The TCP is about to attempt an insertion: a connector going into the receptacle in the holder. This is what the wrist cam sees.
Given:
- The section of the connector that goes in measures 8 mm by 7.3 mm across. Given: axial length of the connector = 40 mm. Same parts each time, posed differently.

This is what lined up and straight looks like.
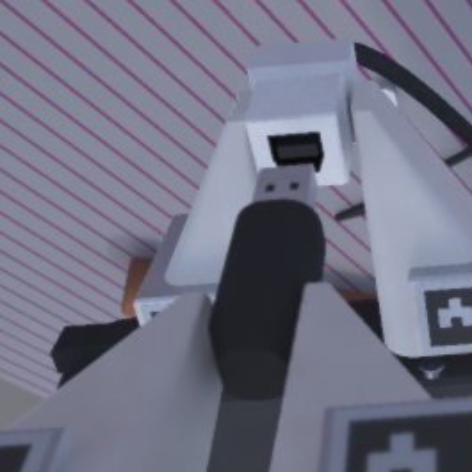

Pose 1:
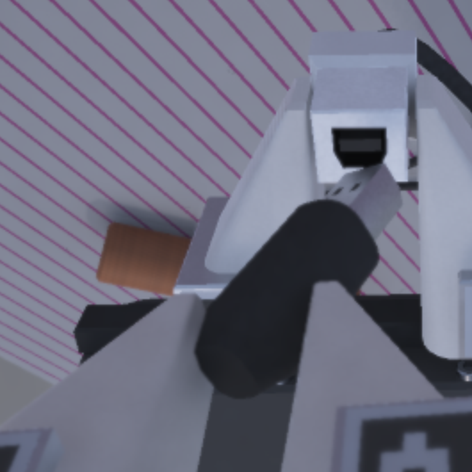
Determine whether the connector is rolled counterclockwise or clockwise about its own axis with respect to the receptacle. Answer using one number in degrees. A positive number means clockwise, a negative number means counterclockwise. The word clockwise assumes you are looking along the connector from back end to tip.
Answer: -30
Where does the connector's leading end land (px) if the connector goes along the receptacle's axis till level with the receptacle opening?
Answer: (379, 156)

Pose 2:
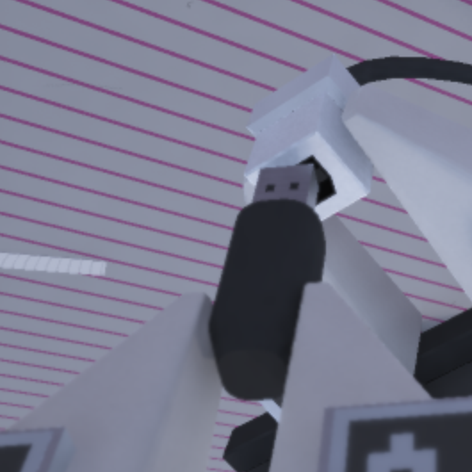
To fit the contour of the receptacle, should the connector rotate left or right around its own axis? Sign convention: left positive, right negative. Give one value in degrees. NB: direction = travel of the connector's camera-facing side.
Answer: 29
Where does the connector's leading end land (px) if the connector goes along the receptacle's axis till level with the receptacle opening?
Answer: (293, 177)

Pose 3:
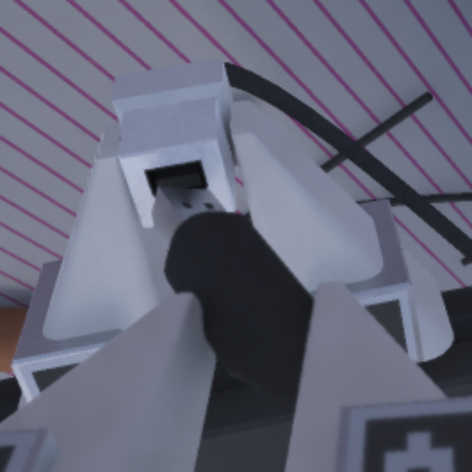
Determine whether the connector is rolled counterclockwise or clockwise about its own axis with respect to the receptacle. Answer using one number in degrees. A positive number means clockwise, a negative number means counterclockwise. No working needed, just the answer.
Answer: 29
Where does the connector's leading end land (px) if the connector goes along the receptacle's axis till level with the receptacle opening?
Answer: (178, 198)

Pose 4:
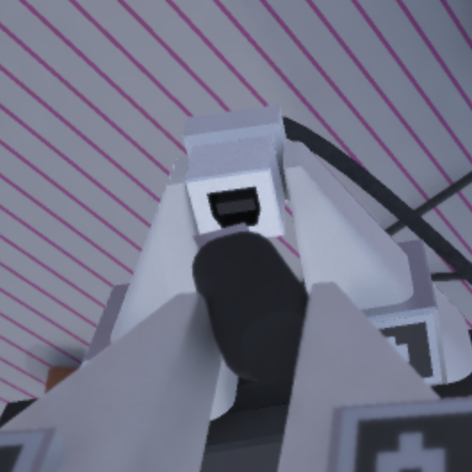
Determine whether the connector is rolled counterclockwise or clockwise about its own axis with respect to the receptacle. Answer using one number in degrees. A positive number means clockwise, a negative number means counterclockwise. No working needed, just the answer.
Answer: 0
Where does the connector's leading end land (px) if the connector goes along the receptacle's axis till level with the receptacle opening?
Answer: (230, 195)
